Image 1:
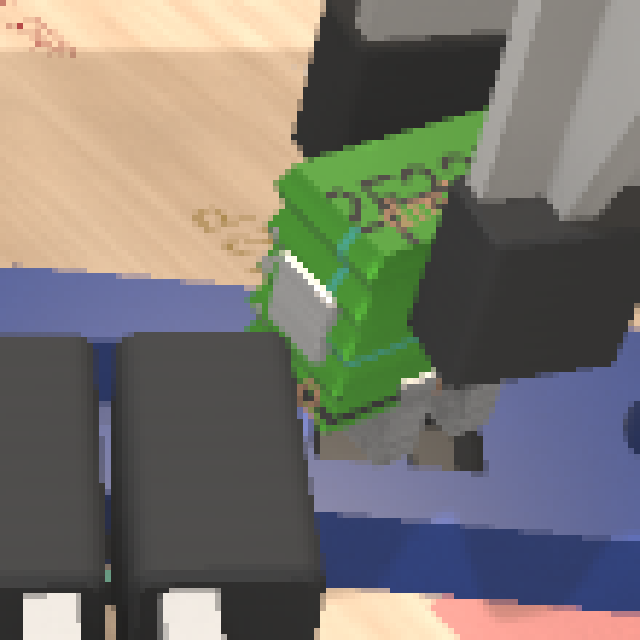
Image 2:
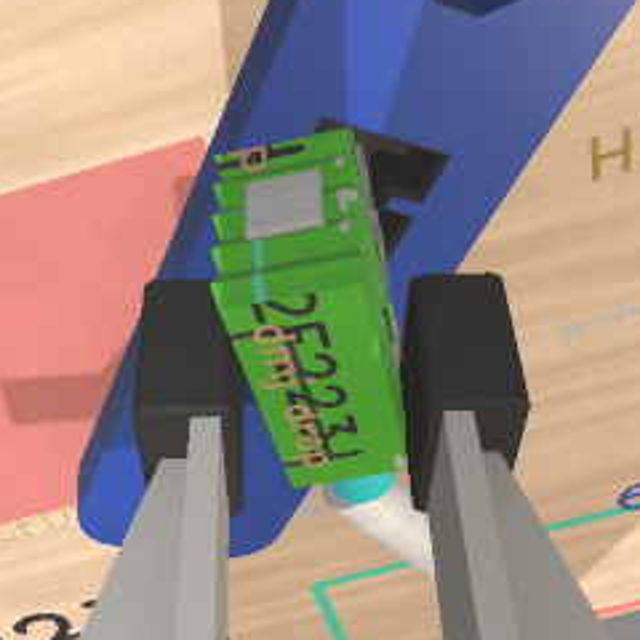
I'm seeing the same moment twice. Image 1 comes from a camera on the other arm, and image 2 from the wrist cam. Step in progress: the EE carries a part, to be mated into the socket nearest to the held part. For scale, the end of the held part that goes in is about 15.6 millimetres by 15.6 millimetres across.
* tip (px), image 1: [388, 401]
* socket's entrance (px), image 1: [395, 409]
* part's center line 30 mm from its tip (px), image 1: [457, 189]
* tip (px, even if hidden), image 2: [312, 202]
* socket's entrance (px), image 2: [356, 193]
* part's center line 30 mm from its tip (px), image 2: [322, 380]
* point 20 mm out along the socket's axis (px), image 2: [384, 292]
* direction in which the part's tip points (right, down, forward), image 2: [-0.03, -0.77, 0.64]
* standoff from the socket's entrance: 8.6 mm
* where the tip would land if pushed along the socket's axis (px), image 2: [303, 162]
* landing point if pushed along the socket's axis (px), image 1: [376, 460]

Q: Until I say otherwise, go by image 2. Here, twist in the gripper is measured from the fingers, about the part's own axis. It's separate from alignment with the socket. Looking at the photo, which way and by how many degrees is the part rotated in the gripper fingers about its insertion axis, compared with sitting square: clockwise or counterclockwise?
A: counterclockwise, 13°

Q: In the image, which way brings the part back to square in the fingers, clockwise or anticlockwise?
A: clockwise

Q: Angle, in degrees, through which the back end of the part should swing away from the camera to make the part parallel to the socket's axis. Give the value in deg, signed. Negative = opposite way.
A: 0

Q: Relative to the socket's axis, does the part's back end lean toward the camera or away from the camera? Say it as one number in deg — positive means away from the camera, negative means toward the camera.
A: 0

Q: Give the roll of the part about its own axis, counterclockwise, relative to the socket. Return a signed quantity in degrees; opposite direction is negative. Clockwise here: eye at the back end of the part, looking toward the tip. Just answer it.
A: 36

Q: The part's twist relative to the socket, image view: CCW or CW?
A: CCW

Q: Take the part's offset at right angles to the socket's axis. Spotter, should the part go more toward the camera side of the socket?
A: No

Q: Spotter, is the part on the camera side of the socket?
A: Yes

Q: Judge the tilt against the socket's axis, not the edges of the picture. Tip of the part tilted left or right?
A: Right

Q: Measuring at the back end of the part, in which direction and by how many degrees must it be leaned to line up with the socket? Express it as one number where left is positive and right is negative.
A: -6°
